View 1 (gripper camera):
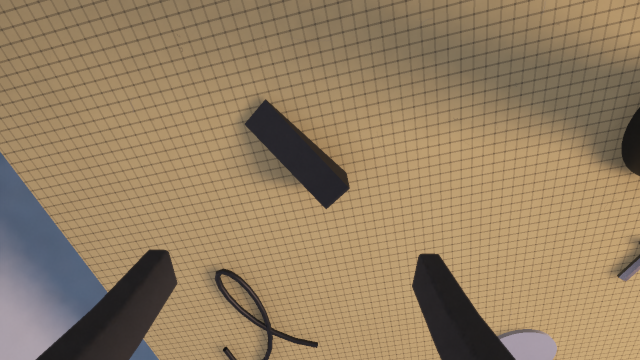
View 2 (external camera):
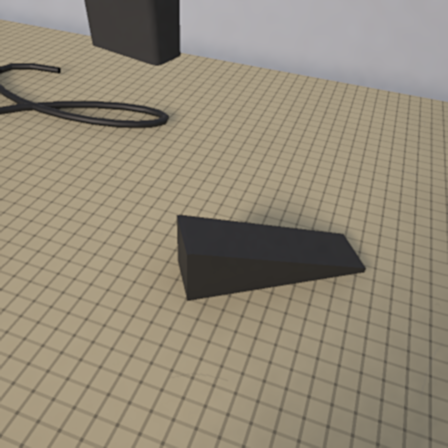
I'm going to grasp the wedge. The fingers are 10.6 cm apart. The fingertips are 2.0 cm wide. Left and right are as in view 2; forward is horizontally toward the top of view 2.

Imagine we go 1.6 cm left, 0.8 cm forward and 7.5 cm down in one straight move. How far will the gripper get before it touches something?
All the way
